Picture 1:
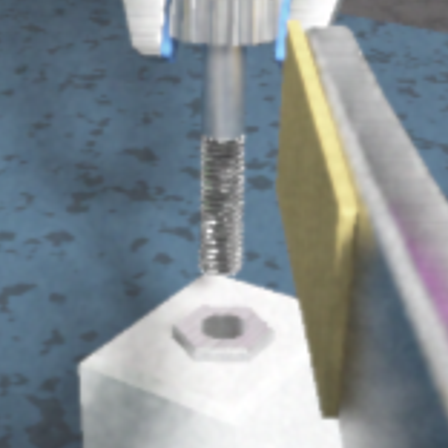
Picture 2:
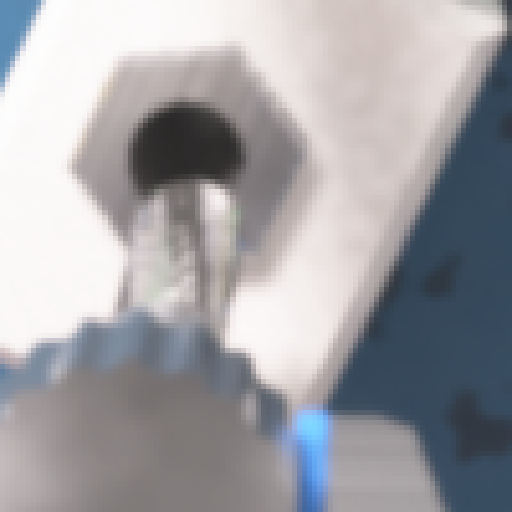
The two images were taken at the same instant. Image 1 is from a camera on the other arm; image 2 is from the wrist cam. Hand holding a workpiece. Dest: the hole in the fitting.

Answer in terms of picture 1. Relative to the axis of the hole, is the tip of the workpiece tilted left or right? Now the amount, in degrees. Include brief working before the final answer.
Tip at (220, 268)
30 mm back along its center line: (224, 53)
If it were straight, that would be at (220, 59)
The difference has a component of 4.3 px right
At about 7.79 px/mm, that's 4.3 / 7.79 = 0.6 mm
Its rear end leans asin(0.6 / 30) = 1° that way, so its tip points left
Answer: 1° left

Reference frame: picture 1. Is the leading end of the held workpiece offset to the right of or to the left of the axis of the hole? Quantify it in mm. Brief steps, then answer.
Tip at (220, 268), hole at (223, 326)
Gap along the axis ≈ 7.6 mm
Pushed straight in, it lands at (220, 316)
Its miss has a component of 3.0 px left
Scale that way ≈ 7.25 px/mm
Offset = 3.0 / 7.25 = 0.4 mm
Answer: 0.4 mm left

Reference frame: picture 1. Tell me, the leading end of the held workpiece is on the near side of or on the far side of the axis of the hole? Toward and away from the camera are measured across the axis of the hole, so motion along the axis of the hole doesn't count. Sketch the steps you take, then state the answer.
Tip at (220, 268), hole at (223, 326)
Gap along the axis ≈ 7.6 mm
Pushed straight in, it lands at (220, 316)
Its miss has a component of 9.7 px to the far side
Scale that way ≈ 3.69 px/mm
Offset = 9.7 / 3.69 = 2.6 mm
Answer: Far side

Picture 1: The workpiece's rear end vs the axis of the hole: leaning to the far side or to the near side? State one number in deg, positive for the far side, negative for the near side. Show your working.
Tip at (220, 268)
30 mm back along its center line: (224, 53)
If it were straight, that would be at (220, 59)
The difference has a component of 7.4 px to the far side
At about 2.38 px/mm, that's 7.4 / 2.38 = 3.1 mm
Its rear end leans asin(3.1 / 30) = 6° that way, so its tip points to the near side
Answer: 6
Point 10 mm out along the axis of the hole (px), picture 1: (223, 261)
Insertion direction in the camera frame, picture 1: [0.02, 0.93, 0.38]
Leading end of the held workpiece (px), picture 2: (190, 230)
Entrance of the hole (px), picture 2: (186, 159)
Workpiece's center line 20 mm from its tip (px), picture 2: (160, 362)
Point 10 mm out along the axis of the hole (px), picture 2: (173, 193)
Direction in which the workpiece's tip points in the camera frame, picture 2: [-0.01, -0.20, 0.98]
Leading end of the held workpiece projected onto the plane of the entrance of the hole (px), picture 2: (199, 202)

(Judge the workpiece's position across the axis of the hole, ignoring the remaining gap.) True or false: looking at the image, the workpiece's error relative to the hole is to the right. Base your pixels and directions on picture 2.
True
